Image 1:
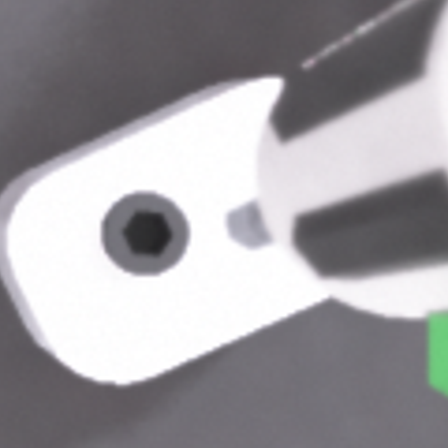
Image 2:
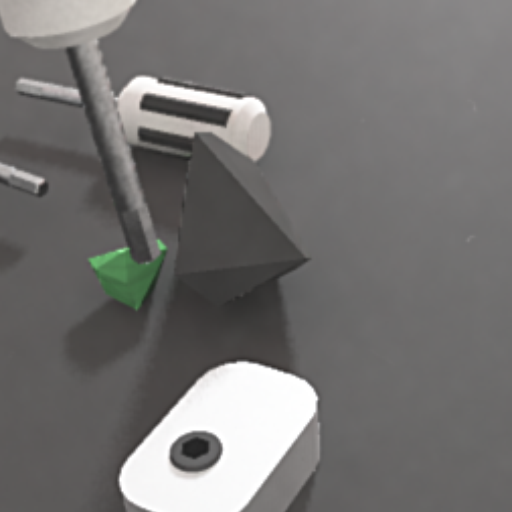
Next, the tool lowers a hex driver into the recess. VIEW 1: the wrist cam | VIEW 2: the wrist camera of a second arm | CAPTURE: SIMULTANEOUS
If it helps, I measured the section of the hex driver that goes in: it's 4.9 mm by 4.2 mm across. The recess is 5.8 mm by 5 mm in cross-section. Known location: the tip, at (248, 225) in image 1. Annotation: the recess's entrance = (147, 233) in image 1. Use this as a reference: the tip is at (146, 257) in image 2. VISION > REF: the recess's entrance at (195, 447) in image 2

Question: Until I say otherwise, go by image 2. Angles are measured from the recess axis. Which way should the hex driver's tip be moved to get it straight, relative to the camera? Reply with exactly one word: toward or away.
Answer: away
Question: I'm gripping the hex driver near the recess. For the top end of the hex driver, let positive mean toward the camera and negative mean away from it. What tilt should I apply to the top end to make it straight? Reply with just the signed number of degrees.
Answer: 6
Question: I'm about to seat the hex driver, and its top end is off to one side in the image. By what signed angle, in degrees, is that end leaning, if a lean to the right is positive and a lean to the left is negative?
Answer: -6°
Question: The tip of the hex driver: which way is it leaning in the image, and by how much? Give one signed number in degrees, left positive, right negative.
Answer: -6°
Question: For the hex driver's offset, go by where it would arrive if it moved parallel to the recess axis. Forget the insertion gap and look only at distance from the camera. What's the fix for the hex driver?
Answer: Move it toward the camera.
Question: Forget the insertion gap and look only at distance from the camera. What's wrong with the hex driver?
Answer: Too far from the camera.
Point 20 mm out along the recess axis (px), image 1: (197, 246)
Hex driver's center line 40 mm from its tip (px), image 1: (392, 177)
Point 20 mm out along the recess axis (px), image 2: (181, 365)
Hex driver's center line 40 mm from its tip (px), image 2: (75, 27)
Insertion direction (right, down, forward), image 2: [0.03, 0.83, 0.56]
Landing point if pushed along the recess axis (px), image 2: (179, 441)
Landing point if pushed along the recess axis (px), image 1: (134, 202)
